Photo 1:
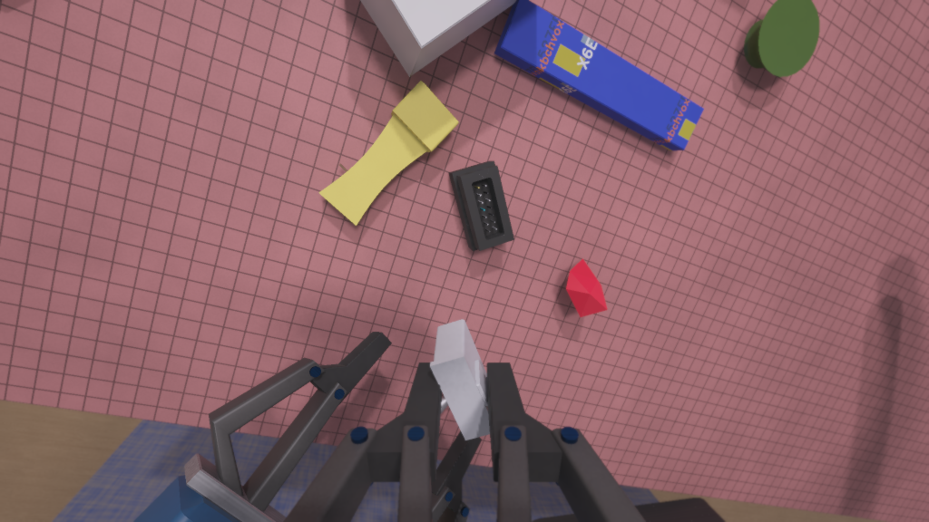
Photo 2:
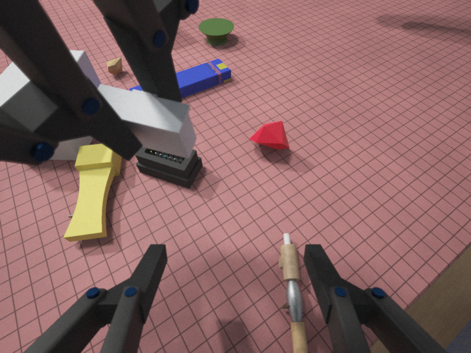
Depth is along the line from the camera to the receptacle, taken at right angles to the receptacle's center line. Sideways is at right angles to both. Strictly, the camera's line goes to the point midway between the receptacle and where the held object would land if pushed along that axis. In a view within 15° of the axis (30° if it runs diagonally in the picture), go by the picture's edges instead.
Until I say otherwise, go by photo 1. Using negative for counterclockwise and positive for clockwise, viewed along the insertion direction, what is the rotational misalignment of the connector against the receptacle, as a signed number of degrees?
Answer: -5°

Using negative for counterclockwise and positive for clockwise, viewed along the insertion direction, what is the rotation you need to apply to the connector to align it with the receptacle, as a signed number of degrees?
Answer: +5°

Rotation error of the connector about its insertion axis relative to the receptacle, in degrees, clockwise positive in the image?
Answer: -5

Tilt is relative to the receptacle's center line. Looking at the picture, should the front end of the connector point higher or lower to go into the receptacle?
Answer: lower

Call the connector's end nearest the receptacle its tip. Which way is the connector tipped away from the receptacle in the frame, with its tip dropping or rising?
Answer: rising

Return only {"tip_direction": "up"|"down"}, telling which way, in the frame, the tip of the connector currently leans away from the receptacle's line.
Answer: {"tip_direction": "up"}

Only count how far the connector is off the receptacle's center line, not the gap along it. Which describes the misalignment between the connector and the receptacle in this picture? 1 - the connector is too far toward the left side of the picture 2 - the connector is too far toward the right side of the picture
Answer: 1

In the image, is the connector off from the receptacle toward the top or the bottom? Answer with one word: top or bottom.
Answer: bottom

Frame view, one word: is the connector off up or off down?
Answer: down

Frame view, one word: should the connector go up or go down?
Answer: up

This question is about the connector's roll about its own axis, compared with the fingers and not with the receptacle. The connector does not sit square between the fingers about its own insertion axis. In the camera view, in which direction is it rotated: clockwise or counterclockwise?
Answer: Counterclockwise

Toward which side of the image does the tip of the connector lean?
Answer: Right

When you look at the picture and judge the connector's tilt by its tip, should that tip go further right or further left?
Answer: The tip should go further left.
